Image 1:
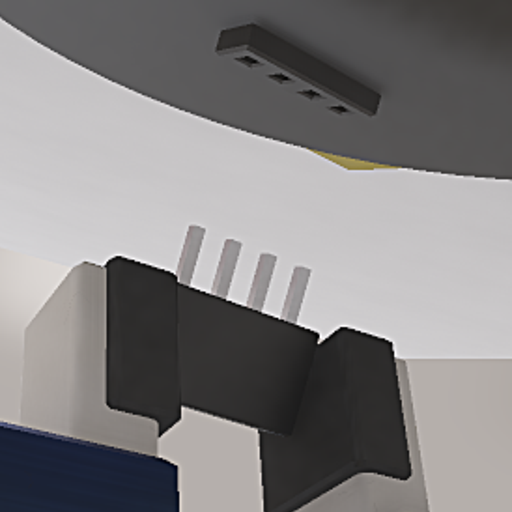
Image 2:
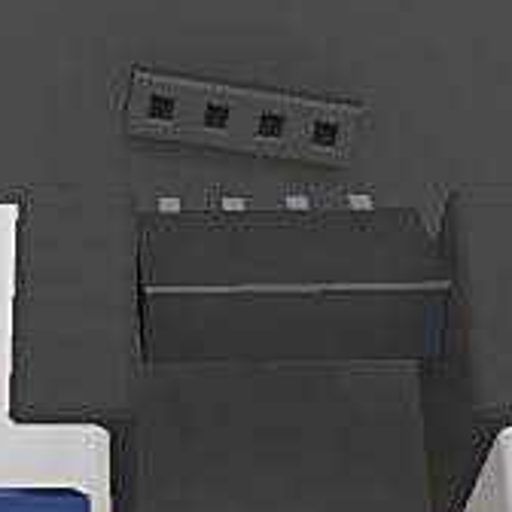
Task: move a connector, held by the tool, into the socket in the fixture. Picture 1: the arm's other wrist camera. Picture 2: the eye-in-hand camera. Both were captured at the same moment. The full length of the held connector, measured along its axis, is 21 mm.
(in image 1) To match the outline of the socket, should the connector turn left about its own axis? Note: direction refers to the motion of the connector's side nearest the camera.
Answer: no

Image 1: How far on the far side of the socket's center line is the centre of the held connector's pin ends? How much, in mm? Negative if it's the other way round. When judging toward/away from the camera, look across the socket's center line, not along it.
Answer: 0.0
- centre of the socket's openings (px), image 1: [296, 87]
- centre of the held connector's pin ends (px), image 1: [251, 248]
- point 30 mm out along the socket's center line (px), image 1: [229, 329]
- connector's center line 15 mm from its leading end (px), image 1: [217, 368]
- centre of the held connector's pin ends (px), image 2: [263, 205]
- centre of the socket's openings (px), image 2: [243, 123]
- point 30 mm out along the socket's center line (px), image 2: [274, 256]
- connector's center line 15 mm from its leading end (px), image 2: [286, 290]
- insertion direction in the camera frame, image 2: [-0.01, -0.46, 0.89]
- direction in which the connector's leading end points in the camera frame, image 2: [-0.04, -0.49, 0.87]
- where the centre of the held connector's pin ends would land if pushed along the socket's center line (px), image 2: [244, 123]
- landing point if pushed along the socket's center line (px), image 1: [296, 86]

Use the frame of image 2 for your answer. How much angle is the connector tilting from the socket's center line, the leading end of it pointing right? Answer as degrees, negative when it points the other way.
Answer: -1

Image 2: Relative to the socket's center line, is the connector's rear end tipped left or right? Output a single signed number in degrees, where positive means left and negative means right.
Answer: -1
